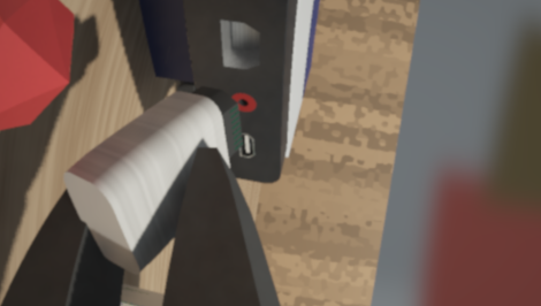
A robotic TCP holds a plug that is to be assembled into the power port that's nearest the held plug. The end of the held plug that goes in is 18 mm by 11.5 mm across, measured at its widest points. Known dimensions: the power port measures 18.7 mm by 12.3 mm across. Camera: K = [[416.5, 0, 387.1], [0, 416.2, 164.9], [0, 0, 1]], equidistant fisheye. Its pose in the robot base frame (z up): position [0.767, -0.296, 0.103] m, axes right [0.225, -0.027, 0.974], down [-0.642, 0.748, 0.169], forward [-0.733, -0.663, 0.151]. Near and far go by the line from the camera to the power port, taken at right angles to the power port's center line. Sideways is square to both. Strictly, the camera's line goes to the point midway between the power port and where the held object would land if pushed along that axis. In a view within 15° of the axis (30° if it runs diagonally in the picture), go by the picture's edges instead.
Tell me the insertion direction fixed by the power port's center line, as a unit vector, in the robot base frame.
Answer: [0.11, -0.99, 0.00]
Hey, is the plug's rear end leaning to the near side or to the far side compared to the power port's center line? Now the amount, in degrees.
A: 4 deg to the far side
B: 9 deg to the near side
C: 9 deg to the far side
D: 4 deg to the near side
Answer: B
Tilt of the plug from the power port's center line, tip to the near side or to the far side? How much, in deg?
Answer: far side, 9 deg
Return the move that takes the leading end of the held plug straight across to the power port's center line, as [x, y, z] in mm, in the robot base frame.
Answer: [0.7, 0.1, -3.6]
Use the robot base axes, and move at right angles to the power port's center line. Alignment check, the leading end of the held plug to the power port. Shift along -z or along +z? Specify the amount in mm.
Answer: -z, 3.6 mm
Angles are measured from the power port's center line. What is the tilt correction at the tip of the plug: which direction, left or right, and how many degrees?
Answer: Left, 23°
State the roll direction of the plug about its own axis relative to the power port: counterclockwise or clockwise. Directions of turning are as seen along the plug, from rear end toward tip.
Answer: counterclockwise
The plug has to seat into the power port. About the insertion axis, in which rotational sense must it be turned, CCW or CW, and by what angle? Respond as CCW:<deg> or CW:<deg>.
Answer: CW:12
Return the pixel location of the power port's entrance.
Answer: [240, 46]
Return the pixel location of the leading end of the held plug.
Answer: [223, 119]
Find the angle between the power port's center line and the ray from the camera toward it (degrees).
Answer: 44 deg
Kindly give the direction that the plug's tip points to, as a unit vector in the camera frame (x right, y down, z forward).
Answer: [0.30, -0.54, 0.79]
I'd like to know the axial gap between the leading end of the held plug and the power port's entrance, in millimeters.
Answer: 28.4 mm
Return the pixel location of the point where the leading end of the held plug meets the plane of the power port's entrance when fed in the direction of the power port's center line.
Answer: [251, 50]
